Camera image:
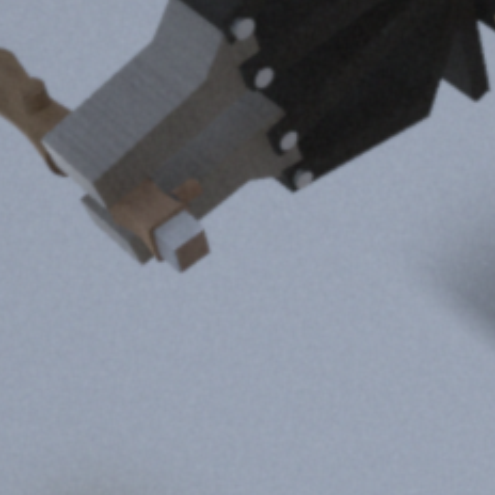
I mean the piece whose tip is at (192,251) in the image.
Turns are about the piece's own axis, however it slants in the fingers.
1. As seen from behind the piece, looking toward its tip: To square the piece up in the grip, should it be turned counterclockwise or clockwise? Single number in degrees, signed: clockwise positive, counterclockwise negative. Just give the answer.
+9

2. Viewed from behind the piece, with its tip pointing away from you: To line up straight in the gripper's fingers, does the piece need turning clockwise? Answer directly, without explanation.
yes
